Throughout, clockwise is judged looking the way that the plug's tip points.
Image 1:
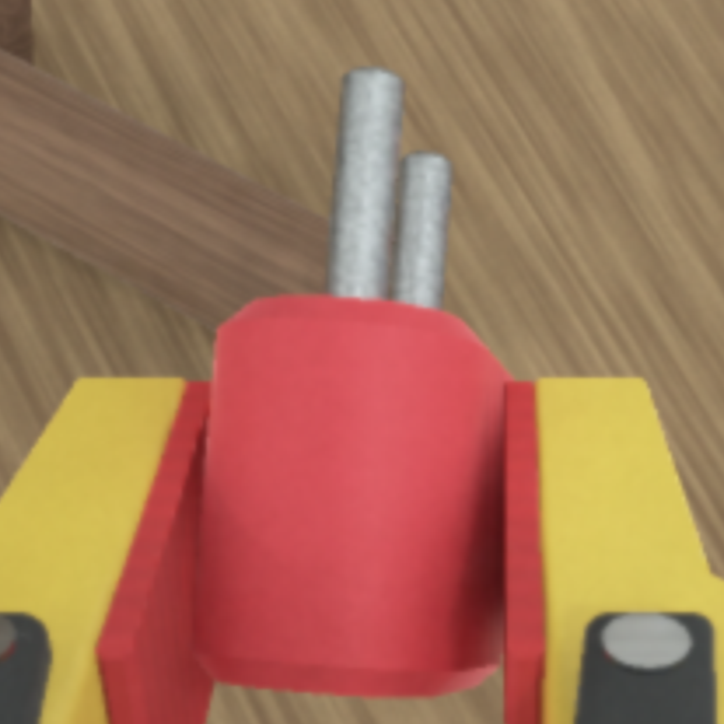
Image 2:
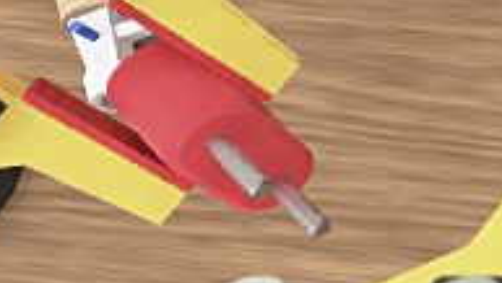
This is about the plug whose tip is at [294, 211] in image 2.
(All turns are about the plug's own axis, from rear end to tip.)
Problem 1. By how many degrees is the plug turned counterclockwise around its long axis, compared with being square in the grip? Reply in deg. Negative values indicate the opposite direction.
8
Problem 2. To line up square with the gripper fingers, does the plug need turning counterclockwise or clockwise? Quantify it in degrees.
clockwise, 8°
